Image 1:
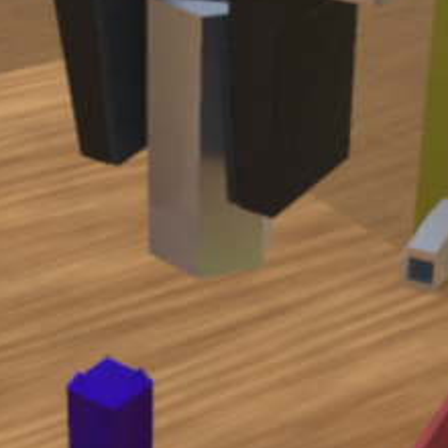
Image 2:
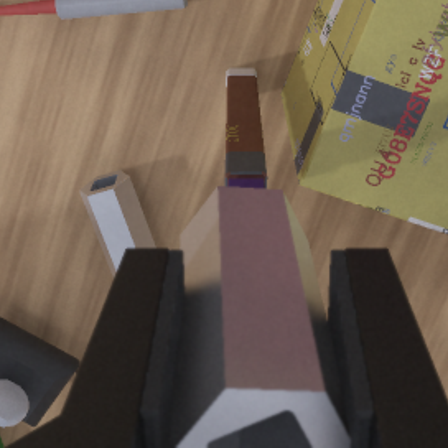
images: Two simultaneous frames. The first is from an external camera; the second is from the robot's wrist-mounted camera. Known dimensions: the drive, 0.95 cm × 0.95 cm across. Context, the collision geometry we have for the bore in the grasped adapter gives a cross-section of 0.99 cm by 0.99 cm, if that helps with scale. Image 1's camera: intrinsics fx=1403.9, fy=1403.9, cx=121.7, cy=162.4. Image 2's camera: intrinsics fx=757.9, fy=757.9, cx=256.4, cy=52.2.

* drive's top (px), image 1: x=109, y=372
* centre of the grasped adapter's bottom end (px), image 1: x=210, y=244
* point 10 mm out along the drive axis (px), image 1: x=108, y=314
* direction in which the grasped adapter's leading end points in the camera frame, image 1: [0.01, 0.86, 0.50]
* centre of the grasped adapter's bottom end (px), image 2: x=244, y=236
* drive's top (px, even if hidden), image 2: x=252, y=345
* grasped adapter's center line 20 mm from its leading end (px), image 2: x=252, y=316
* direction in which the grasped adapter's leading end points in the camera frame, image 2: [-0.07, -0.31, 0.95]
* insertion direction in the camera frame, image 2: [-0.03, -0.26, 0.97]
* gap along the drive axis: 9.0 mm
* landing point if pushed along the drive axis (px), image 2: x=243, y=210
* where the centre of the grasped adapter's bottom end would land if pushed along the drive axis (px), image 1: x=209, y=293
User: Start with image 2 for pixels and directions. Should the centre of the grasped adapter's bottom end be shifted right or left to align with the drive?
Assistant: right
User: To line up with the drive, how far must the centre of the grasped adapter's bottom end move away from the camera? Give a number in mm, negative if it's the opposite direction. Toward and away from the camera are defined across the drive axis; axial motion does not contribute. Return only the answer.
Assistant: 26.7
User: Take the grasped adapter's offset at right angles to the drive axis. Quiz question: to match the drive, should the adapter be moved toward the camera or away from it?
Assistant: Away from it
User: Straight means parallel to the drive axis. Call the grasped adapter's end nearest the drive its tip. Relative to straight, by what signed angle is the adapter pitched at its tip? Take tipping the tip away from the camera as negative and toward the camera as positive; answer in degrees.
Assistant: +3°
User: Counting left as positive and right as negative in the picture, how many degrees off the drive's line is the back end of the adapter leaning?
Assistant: -2°
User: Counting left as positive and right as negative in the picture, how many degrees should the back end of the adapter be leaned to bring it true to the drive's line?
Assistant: 2°
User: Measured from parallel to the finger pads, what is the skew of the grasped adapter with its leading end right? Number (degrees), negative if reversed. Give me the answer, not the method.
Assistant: -4
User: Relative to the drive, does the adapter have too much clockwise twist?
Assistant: No.
